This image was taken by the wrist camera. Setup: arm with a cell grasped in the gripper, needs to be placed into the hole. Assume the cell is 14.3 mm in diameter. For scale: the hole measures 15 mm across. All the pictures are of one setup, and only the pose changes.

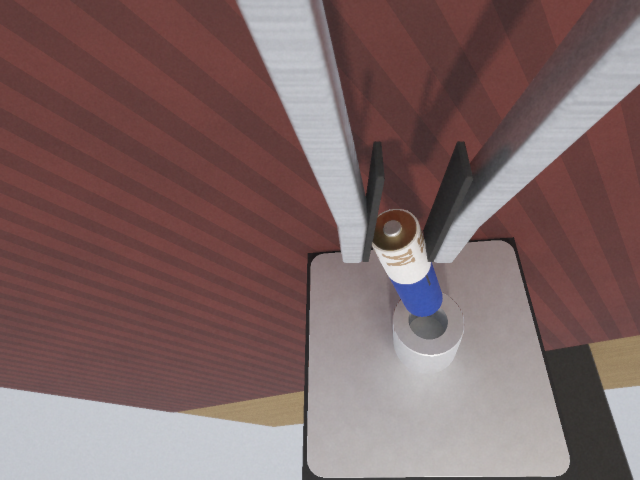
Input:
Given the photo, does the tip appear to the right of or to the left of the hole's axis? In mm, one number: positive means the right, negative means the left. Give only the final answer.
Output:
-2.9
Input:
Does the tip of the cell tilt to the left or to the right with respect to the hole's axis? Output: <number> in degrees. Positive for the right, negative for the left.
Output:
11.2
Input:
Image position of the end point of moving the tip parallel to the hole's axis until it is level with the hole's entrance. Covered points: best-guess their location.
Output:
[421, 311]
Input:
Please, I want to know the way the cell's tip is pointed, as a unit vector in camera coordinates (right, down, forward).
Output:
[0.35, 0.49, 0.80]
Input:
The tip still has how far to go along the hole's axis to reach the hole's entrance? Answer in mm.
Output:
13.0 mm

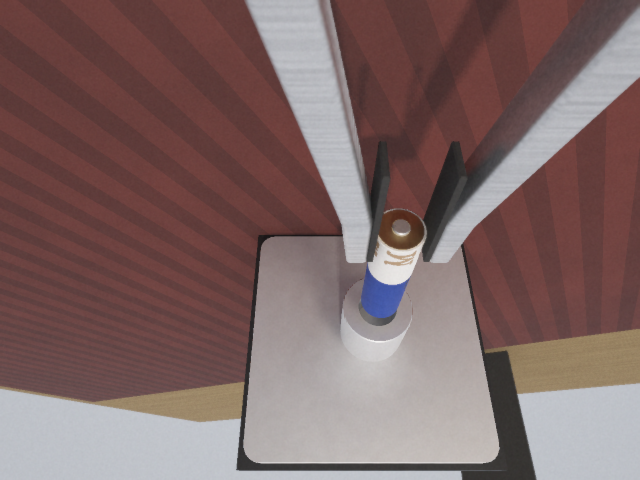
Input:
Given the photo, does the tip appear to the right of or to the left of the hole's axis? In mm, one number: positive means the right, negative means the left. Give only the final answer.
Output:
0.0
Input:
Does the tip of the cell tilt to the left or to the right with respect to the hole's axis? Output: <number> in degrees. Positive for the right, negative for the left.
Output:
0.0
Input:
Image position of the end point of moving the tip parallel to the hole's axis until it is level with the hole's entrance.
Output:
[377, 307]
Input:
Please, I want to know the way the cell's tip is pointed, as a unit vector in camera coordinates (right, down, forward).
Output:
[0.00, 0.51, 0.86]
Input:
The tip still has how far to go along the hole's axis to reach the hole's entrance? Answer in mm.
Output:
7.5 mm

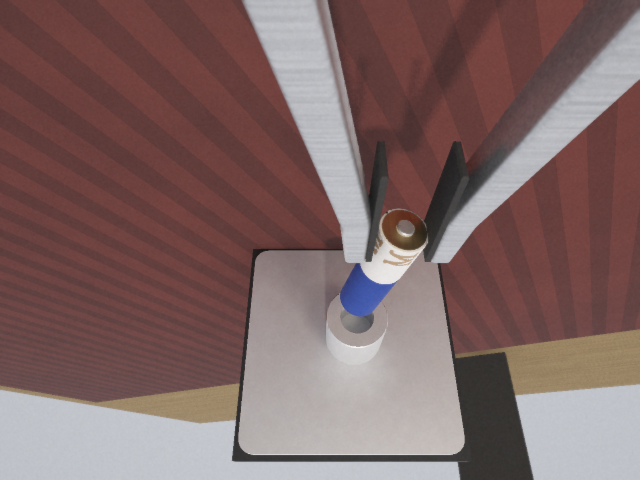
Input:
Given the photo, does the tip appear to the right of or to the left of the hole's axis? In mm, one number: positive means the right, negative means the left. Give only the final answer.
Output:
-0.8
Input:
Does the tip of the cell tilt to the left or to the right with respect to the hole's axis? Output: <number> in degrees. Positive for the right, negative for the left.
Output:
-10.4
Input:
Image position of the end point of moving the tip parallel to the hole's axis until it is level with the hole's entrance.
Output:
[353, 325]
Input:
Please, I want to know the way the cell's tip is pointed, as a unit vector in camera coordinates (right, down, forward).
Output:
[-0.18, 0.50, 0.85]
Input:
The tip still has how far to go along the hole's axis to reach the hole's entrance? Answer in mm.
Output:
30.5 mm
